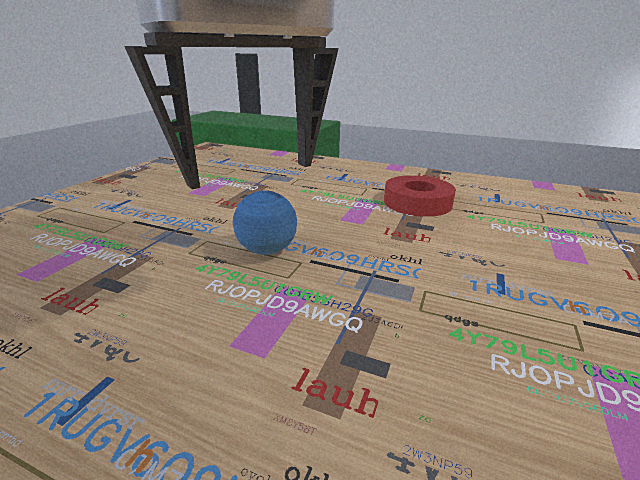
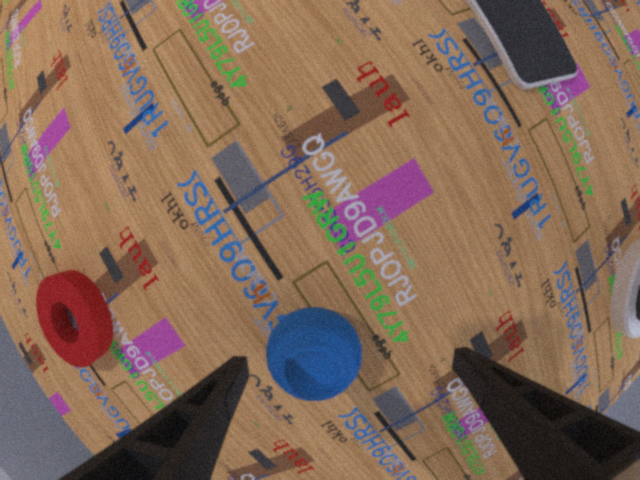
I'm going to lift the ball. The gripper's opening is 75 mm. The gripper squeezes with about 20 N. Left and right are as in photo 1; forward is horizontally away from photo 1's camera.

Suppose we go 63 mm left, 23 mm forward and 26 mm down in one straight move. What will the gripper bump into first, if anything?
Nothing
